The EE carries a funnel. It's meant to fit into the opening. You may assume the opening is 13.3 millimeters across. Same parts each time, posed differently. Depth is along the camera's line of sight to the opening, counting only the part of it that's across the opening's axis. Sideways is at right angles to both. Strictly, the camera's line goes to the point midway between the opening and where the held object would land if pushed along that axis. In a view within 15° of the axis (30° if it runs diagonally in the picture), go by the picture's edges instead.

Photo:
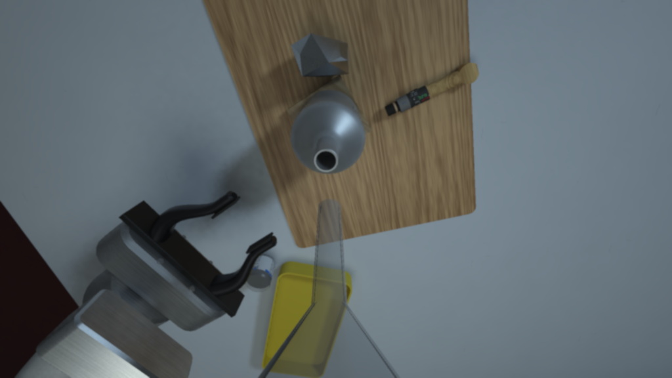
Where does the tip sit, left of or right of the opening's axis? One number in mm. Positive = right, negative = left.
+4
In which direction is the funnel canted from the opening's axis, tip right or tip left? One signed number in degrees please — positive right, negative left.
-2
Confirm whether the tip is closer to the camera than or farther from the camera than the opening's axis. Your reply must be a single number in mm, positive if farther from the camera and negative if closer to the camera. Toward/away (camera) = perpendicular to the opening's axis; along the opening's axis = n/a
-3
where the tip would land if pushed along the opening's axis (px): [331, 157]

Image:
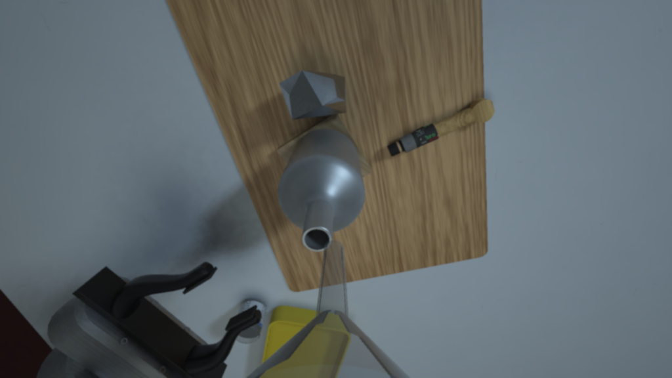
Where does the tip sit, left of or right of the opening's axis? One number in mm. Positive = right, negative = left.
+9
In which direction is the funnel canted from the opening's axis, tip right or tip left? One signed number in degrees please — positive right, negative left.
+1
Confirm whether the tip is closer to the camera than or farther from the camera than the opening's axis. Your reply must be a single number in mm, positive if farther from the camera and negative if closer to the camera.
-3
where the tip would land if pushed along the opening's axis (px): [334, 236]

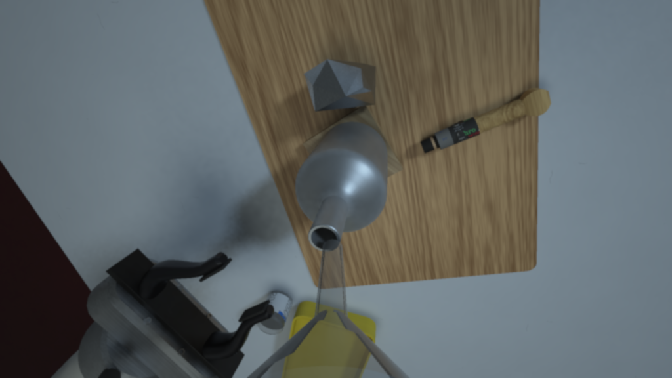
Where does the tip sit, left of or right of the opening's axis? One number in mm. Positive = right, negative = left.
+5
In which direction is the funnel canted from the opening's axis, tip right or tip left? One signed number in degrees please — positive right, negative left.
-9
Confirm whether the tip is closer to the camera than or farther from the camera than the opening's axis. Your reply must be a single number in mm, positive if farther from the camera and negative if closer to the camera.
+2
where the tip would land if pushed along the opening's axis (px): [333, 245]

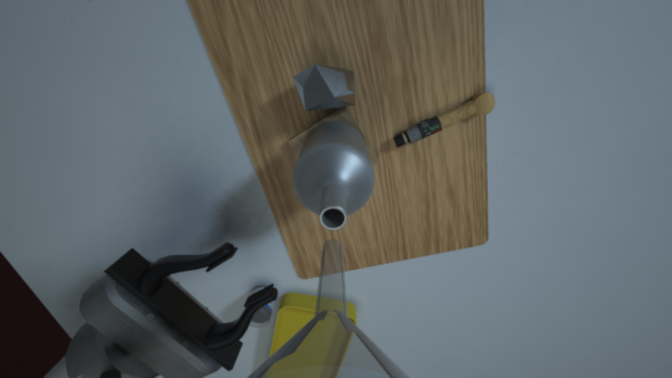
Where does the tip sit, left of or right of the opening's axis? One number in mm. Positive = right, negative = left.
0
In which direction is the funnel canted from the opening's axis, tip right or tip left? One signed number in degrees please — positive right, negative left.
0
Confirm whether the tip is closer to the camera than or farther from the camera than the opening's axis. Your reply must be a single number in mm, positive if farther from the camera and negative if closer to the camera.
0
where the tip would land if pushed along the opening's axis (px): [333, 218]

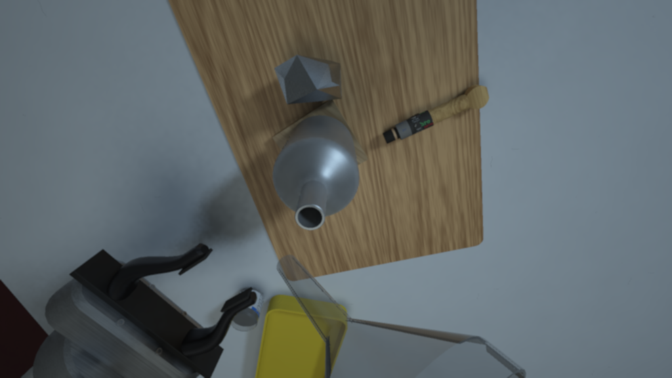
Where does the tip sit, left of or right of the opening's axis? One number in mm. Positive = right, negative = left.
-7
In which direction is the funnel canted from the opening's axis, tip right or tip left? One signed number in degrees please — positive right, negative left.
-33
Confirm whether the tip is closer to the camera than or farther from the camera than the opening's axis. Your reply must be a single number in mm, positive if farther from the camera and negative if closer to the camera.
+9
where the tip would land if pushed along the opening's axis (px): [294, 228]

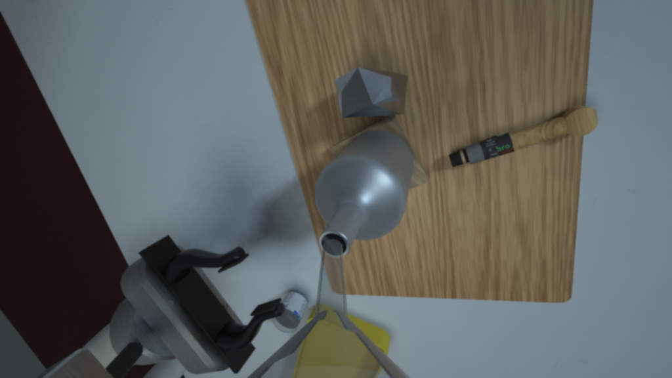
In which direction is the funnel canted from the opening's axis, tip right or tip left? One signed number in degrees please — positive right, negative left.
-16
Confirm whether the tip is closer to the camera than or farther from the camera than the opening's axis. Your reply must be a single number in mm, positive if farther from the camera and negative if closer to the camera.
0
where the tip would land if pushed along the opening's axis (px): [333, 245]

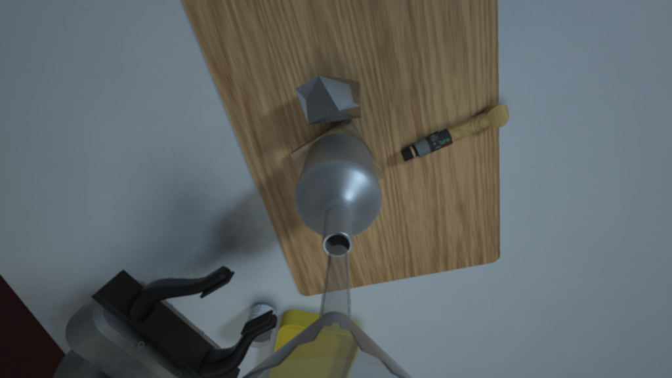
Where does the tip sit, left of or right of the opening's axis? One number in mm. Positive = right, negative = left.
+1
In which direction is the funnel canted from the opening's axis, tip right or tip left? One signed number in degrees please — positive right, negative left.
+1
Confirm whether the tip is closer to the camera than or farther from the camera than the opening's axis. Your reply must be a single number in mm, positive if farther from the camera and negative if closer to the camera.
-2
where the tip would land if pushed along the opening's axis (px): [338, 242]

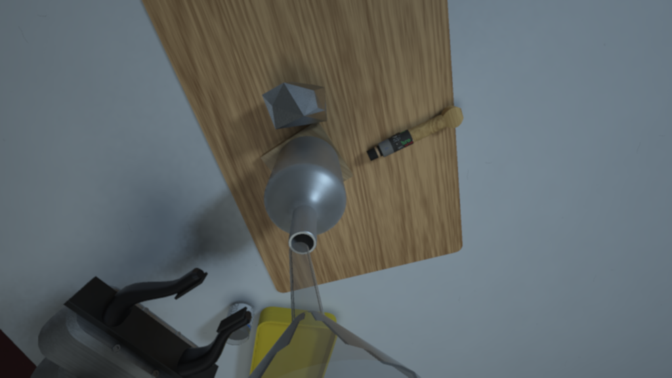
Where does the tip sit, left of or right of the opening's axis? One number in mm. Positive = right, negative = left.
-2
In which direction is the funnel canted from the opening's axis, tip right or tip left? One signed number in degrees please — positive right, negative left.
-8
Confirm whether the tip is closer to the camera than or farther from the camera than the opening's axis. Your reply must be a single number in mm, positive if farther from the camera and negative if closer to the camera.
-11
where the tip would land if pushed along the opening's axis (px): [301, 226]
